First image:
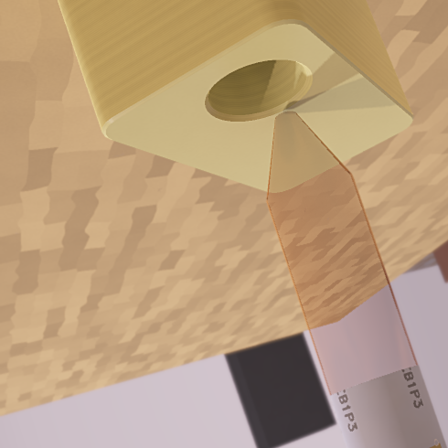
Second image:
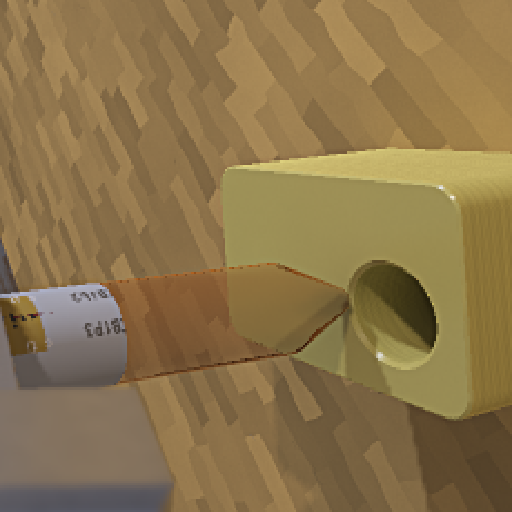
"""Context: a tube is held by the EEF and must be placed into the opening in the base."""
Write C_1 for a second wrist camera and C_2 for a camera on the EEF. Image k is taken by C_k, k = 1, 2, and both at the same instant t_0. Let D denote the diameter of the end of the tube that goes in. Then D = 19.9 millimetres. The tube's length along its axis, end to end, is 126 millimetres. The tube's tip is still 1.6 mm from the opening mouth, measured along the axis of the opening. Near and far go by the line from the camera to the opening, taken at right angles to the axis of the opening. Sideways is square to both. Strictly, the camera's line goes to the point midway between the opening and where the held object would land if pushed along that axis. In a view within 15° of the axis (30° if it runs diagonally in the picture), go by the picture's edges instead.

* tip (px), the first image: (285, 116)
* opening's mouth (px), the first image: (260, 92)
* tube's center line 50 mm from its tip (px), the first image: (356, 326)
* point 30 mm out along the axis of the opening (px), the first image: (309, 222)
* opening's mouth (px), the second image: (389, 314)
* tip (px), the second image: (342, 299)
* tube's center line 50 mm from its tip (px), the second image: (153, 326)
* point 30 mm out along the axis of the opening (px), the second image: (278, 338)
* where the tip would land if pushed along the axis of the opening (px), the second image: (347, 298)
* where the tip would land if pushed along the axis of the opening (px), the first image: (283, 110)

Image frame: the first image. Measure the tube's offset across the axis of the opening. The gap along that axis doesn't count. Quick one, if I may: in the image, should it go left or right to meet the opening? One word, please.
left

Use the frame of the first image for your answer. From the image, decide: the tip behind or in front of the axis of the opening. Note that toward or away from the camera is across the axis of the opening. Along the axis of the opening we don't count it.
behind

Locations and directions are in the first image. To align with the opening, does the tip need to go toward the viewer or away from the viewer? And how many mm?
toward, 11.0 mm

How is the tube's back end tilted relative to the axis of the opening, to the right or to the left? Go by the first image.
left

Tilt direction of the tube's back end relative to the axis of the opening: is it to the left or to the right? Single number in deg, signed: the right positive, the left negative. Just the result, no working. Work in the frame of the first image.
-2

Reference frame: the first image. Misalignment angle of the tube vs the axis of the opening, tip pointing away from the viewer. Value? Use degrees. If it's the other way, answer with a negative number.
-1
